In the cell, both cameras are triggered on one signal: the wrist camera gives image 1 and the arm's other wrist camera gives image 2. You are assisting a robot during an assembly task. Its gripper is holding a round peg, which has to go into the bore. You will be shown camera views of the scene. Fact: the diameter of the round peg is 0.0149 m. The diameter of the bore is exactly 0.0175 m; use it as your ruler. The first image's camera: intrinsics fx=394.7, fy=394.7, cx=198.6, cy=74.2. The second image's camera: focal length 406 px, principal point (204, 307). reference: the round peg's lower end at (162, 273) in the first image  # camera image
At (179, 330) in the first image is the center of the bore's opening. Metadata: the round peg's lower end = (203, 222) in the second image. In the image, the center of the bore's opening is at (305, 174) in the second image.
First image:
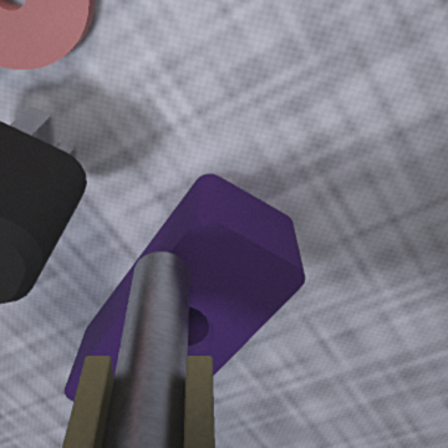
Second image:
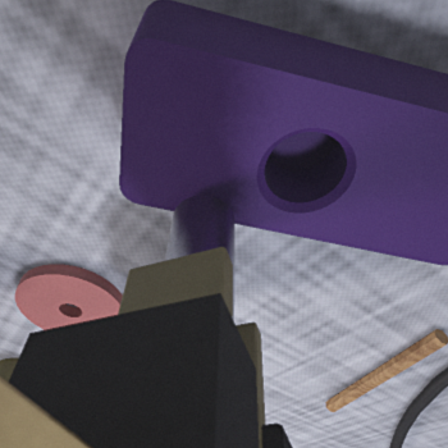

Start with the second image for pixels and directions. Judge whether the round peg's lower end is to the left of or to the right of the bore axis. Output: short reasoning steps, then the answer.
Leading end at (203, 222), bore at (305, 174)
Gap along the axis ≈ 2.7 mm
Pushed straight in, it lands at (204, 215)
Its miss has a component of 101.7 px to the left
Scale that way ≈ 4.42 px/mm
Offset = 101.7 / 4.42 = 23.0 mm
Answer: left
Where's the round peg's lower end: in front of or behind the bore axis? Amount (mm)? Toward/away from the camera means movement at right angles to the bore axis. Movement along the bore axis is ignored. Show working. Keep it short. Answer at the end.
The second image: leading end at (203, 222), bore at (305, 174)
The first image: leading end at (162, 273), bore at (179, 330)
Let g be the gap along the axis, d the offset away from the second image's camera, and s the offset to the right in the second image
s ≈ -23.0 mm
In the second image it looks 5.3 mm out along the axis: 0.57 g + 0.8 d + 0.17 s = 5.3
In the first image it looks -12.4 mm out along the axis: 0.8 g - 0.08 d + 0.59 s = -12.4
Solving: g = 2.4 mm, d = 9.8 mm
Answer: behind, 9.8 mm
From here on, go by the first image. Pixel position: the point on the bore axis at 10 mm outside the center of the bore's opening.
(174, 365)
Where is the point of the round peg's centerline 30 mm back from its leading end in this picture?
(148, 399)
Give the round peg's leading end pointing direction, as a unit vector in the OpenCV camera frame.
[0.00, -0.37, 0.93]
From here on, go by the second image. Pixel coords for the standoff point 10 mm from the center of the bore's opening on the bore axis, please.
(310, 203)
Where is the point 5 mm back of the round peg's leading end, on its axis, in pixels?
(202, 235)
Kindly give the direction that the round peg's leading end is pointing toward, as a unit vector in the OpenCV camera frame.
[0.05, -0.74, 0.67]
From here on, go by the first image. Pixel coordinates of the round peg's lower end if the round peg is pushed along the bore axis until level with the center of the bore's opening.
(163, 265)
